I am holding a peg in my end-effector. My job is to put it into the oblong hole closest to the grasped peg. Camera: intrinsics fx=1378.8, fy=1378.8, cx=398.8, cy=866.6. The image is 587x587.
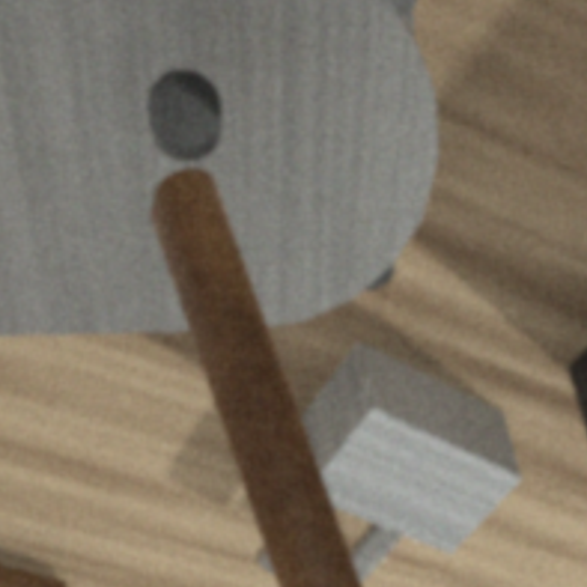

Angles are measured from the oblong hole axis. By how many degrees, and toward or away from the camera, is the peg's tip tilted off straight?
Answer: 16 degrees, toward the camera.

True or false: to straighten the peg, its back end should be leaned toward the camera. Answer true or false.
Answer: true

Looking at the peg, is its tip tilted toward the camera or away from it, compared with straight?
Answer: toward

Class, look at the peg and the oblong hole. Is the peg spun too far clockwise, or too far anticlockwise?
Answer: clockwise

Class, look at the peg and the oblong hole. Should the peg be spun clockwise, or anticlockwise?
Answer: anticlockwise

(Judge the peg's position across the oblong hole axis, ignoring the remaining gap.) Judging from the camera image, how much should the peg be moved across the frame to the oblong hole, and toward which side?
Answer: 1 mm toward the right

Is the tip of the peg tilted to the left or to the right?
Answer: The tip is tilted to the left.

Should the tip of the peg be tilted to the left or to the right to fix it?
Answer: The tip should be tilted to the right.
